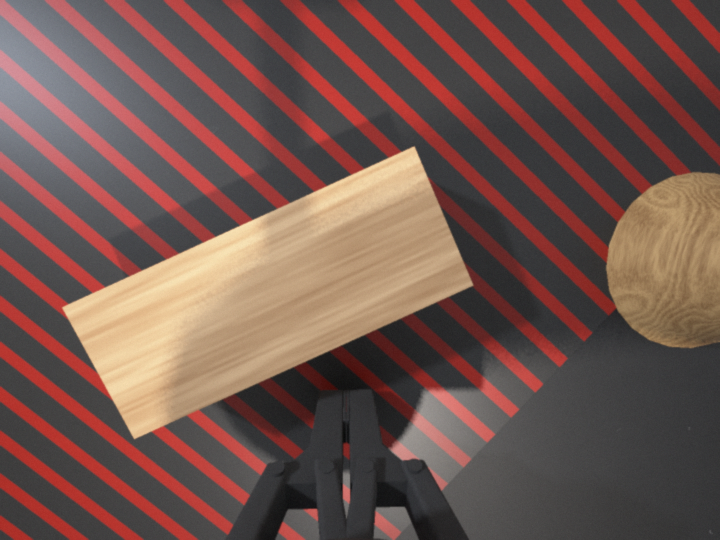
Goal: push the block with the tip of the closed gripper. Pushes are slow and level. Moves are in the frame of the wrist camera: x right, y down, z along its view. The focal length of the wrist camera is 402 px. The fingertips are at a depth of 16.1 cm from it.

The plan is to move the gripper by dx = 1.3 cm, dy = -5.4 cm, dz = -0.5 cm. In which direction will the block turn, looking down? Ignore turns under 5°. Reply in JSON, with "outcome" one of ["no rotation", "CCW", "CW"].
{"outcome": "CCW"}

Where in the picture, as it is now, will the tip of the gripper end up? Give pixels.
[378, 266]

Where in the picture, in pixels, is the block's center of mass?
[280, 287]

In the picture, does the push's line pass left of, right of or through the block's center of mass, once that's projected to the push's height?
Right of it
